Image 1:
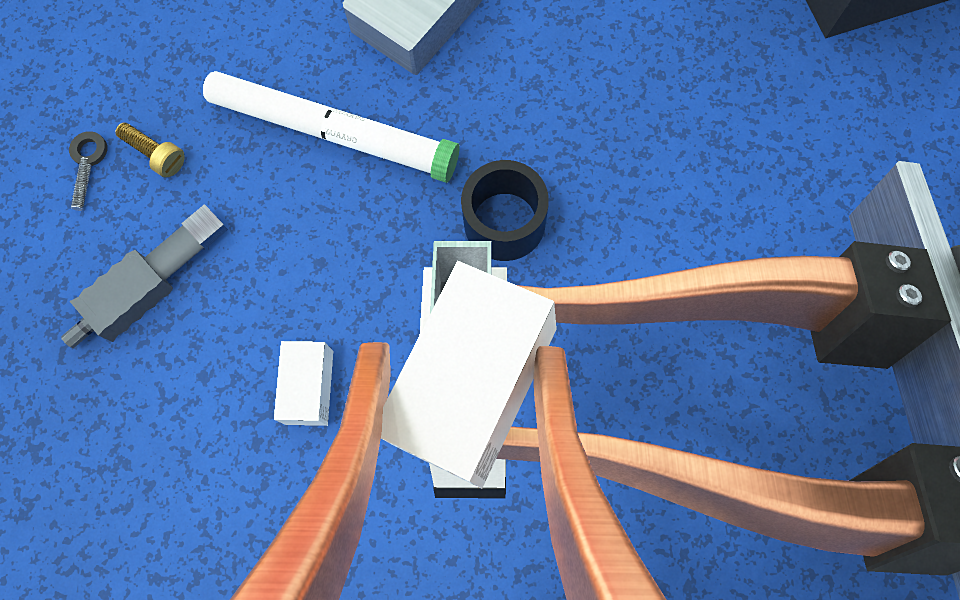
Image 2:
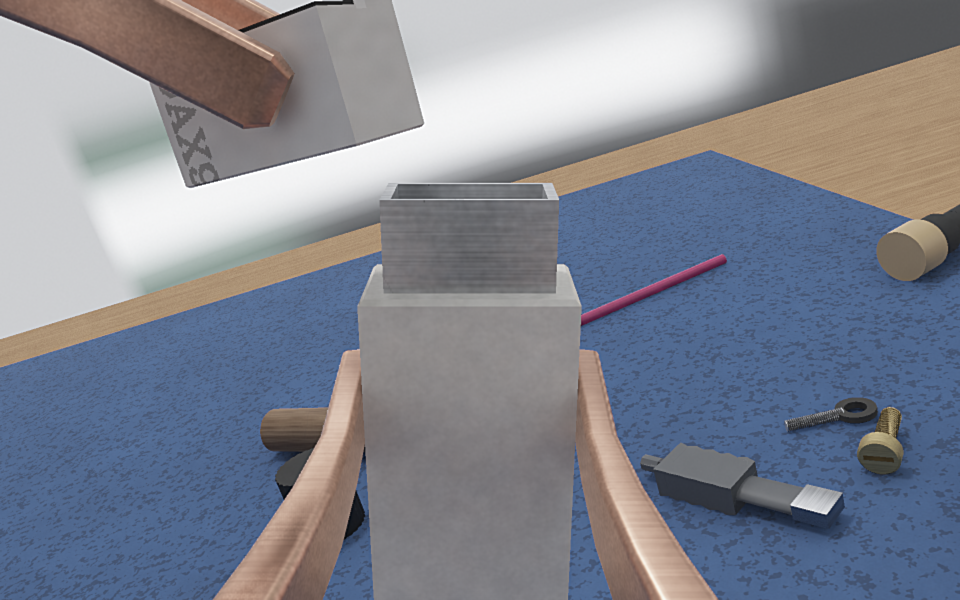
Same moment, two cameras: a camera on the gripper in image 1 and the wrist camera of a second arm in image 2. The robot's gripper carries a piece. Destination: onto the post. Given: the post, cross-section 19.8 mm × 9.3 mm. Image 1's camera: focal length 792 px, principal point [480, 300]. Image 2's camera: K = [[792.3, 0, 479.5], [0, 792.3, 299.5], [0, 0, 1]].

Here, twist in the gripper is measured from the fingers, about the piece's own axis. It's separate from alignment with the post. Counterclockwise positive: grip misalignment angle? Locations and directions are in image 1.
-25°
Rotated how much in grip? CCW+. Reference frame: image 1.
-25°
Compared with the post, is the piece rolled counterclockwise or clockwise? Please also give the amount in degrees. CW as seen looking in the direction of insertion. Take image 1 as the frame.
clockwise, 26°
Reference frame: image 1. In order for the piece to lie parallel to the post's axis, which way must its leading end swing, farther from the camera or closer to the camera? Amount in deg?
closer, 14°
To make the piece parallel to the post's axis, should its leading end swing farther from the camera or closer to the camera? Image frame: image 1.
closer
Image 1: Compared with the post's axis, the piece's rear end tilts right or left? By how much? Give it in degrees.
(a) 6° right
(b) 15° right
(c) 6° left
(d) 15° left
c
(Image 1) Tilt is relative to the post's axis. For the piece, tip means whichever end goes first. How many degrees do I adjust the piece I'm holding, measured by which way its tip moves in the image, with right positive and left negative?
-6°
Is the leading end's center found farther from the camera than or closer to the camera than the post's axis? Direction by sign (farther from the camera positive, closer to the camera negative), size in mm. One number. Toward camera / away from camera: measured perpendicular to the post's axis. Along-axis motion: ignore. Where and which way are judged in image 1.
-18.3
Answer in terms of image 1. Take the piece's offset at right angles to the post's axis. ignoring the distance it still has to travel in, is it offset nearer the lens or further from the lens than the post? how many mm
nearer the lens, 18.3 mm
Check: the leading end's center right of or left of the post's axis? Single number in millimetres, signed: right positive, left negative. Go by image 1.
1.4
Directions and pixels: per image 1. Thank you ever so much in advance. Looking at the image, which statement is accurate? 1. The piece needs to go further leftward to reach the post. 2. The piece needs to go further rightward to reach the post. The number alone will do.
1
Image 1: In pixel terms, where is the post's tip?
[460, 292]
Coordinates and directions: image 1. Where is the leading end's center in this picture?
[476, 387]
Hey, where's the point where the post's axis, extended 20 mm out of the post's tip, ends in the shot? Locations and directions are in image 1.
[455, 213]
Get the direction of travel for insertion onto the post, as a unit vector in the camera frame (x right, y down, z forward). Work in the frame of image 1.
[0.02, 0.52, 0.85]
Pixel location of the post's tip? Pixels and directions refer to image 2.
[469, 190]
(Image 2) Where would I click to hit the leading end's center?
[305, 158]
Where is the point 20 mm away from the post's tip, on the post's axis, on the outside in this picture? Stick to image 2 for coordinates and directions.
[468, 6]
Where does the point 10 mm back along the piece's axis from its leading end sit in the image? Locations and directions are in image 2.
[277, 66]
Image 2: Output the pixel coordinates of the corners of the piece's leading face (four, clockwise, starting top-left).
[186, 189], [266, 166], [425, 126], [357, 146]
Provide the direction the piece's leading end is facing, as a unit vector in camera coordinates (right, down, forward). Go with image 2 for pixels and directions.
[0.25, 0.94, 0.24]
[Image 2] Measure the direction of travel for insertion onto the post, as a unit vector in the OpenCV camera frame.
[0.00, 0.94, 0.34]
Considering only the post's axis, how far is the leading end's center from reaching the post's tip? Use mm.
4.3 mm
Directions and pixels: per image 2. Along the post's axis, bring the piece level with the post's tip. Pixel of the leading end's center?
[308, 196]
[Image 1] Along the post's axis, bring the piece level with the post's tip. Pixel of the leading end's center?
[477, 400]
